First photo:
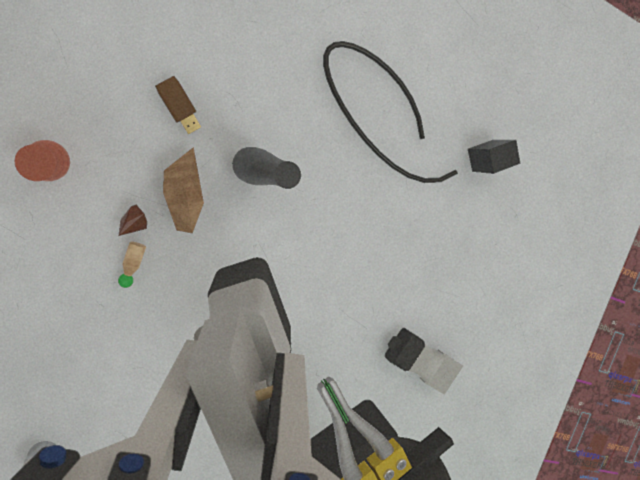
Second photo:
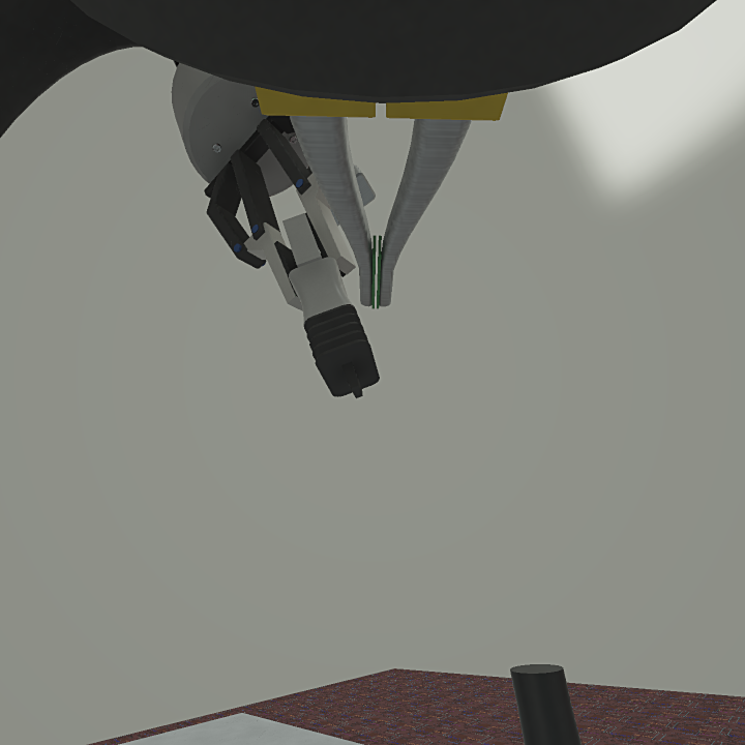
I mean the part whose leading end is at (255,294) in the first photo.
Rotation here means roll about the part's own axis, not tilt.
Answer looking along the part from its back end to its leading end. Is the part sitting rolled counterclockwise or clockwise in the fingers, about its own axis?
Counterclockwise

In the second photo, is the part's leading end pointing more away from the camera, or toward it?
Toward

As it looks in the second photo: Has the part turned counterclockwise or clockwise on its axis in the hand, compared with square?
Clockwise

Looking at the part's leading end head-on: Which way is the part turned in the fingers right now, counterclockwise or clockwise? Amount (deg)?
Clockwise, 27 deg

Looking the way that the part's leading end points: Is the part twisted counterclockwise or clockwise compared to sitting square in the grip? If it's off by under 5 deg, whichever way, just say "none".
Counterclockwise
